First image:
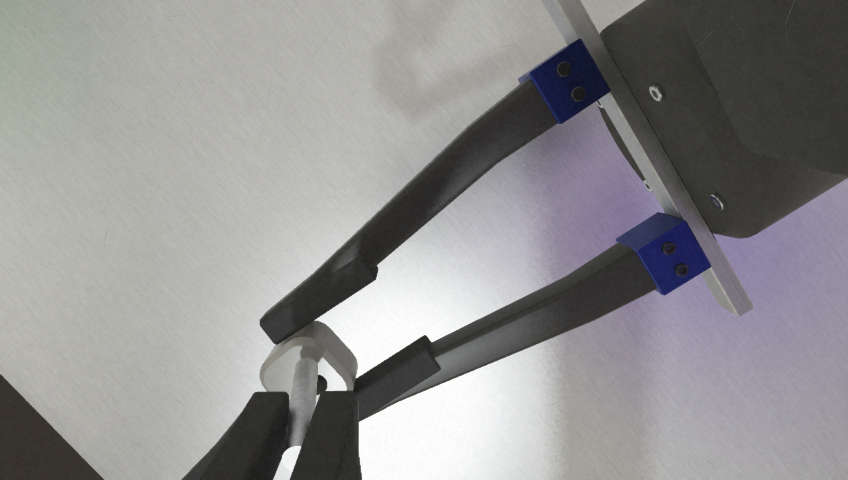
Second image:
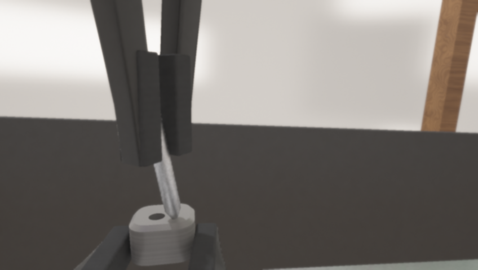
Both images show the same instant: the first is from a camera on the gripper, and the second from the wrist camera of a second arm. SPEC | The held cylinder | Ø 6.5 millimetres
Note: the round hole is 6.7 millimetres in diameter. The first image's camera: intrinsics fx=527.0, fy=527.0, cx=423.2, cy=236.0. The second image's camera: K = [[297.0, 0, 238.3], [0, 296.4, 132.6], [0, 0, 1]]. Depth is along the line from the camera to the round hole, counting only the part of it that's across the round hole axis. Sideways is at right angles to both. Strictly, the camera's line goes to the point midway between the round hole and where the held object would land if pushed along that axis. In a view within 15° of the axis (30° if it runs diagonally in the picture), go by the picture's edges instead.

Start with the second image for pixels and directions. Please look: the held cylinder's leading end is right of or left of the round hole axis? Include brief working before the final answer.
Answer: Tip at (174, 217), round hole at (156, 216)
Gap along the axis ≈ 0.3 mm
Pushed straight in, it lands at (174, 218)
Its miss has a component of 17.9 px right
Scale that way ≈ 2.53 px/mm
Offset = 17.9 / 2.53 = 7.1 mm
Final answer: right

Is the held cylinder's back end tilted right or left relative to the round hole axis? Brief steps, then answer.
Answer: Tip at (174, 217)
20 mm back along its center line: (164, 172)
If it were straight, that would be at (172, 170)
The difference has a component of 8.1 px left
At about 2.62 px/mm, that's 8.1 / 2.62 = 3.1 mm
Its back end leans asin(3.1 / 20) = 9° that way, so its tip points right
Final answer: left

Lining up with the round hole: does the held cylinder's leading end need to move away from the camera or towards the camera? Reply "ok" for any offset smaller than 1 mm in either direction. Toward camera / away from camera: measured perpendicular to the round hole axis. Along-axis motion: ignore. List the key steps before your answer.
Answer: The second image: tip at (174, 217), round hole at (156, 216)
The first image: tip at (307, 361), round hole at (316, 384)
Let g be the gap along the axis, d the offset away from the second image's camera, and s the offset to the right in the second image
s ≈ 7.1 mm
In the second image it looks -1.4 mm out along the axis: 0.91 g + 0.41 d - 0.01 s = -1.4
In the first image it looks -5.4 mm out along the axis: 0.48 g + 0.81 d - 0.33 s = -5.4
Solving: g = 0.3 mm, d = -4.0 mm
Final answer: away

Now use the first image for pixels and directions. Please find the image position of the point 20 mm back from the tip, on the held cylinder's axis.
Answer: (303, 398)

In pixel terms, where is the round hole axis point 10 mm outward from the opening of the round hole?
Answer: (310, 401)

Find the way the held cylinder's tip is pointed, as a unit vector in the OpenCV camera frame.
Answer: [-0.16, -0.27, 0.95]

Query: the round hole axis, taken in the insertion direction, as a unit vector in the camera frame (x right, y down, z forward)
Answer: [-0.01, -0.20, 0.98]

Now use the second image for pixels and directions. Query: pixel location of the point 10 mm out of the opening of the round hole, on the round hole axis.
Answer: (155, 193)

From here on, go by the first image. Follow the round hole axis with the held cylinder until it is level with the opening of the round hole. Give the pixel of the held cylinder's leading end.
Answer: (307, 360)
